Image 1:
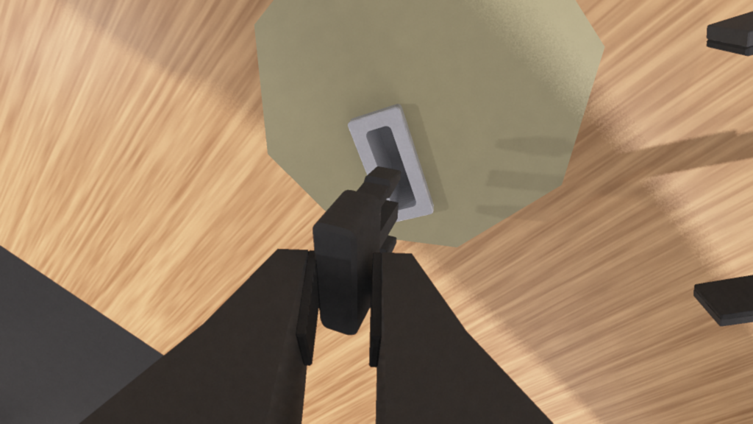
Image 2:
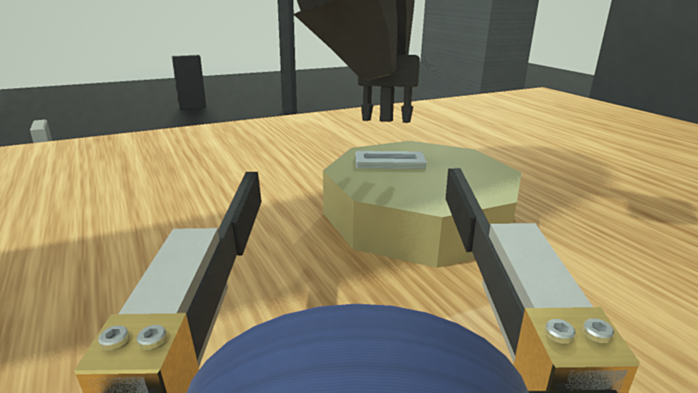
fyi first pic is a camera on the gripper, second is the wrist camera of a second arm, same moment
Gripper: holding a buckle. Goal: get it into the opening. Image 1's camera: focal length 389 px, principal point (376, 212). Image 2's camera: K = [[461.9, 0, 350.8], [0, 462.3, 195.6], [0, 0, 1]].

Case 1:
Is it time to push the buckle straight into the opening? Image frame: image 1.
Not yet. Swing the buckle's back end 10 degrees right and 6 degrees to the near side, pivoting on its leading end. Twist it 22 degrees counterclockwise, as seen from its back end. Shift the buckle 1.9 mm left and 2.8 mm to the near side. Then push it straight in.
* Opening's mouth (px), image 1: (392, 170)
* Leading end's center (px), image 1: (386, 207)
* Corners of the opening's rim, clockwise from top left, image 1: (364, 132), (389, 124), (417, 205), (394, 211)
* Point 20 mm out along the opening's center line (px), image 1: (383, 196)
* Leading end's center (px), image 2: (386, 121)
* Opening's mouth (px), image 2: (390, 156)
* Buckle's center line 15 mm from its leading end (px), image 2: (387, 95)
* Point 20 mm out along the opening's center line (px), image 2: (392, 123)
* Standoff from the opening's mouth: 21.0 mm
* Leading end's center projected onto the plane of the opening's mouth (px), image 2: (384, 156)
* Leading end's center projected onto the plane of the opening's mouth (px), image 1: (395, 178)
